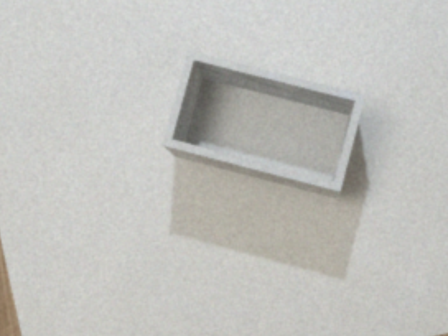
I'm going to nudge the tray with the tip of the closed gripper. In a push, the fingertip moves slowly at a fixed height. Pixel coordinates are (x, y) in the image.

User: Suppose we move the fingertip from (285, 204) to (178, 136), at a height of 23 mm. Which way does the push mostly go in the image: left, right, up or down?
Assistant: left

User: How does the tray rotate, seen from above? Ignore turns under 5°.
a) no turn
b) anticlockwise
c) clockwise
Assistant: c
